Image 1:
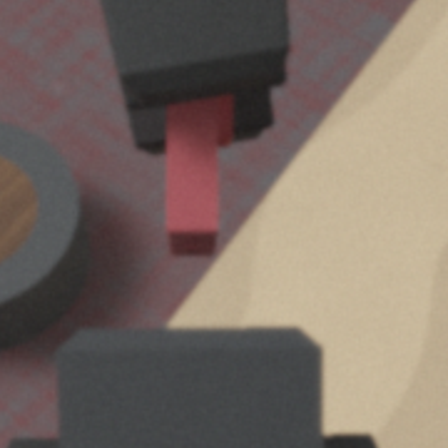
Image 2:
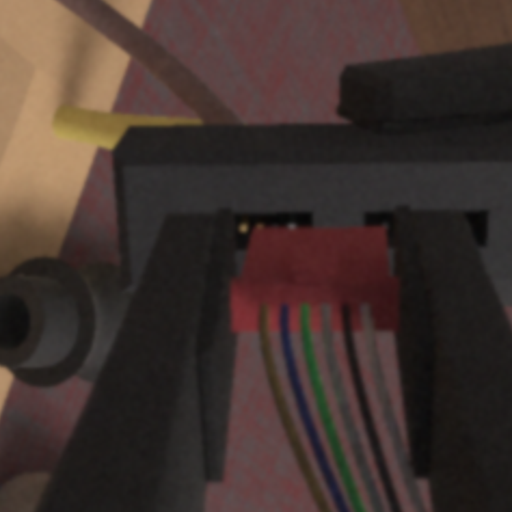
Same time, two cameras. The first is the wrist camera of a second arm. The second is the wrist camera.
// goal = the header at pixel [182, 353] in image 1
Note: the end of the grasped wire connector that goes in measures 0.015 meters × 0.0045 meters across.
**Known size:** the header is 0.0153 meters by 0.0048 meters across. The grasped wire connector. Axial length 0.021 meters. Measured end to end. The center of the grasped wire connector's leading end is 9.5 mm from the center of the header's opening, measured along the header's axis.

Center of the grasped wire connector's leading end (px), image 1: [192, 246]
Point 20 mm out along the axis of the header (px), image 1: [179, 148]
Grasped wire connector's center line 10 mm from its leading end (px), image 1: [192, 136]
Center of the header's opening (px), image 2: [250, 231]
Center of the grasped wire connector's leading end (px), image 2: [319, 245]
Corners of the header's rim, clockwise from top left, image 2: [187, 213], [312, 211], [313, 249], [189, 250]
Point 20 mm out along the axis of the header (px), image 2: [240, 286]
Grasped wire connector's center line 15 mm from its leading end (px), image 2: [316, 288]
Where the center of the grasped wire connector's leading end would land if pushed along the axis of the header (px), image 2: [319, 221]
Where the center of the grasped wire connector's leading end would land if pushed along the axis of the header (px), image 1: [193, 349]
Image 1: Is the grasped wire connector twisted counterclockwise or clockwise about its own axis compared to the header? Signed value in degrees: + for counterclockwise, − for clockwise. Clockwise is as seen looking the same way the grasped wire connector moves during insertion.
0
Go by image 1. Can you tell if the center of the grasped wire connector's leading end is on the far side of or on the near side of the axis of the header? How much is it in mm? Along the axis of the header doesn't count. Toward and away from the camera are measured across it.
Near side, 8.5 mm
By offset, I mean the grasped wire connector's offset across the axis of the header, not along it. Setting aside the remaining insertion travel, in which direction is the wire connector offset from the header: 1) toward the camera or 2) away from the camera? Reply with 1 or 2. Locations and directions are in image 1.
1
